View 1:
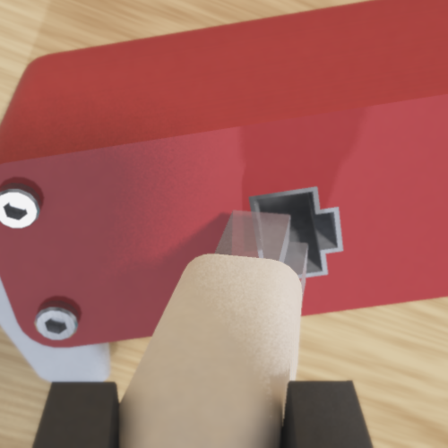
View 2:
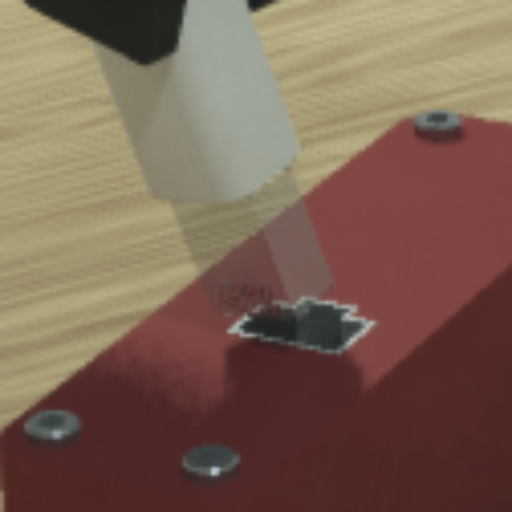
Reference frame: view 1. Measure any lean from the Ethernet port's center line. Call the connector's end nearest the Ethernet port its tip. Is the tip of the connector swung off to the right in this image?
Yes.
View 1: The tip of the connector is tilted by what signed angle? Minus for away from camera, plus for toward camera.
-13°
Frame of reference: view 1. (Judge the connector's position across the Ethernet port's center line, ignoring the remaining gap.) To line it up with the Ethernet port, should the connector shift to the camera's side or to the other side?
the other side
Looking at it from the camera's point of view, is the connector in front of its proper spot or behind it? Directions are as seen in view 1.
front
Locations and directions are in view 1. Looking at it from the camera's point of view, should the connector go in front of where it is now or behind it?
behind
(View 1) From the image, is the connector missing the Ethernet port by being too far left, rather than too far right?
Yes
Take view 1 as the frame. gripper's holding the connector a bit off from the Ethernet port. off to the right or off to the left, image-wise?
to the left
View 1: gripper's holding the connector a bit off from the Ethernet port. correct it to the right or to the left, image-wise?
to the right
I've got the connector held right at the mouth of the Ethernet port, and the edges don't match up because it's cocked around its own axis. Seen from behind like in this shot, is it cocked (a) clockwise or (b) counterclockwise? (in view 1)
a
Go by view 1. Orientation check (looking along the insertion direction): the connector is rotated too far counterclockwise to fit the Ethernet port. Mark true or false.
False
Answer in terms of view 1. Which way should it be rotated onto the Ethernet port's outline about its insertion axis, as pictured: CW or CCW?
CCW
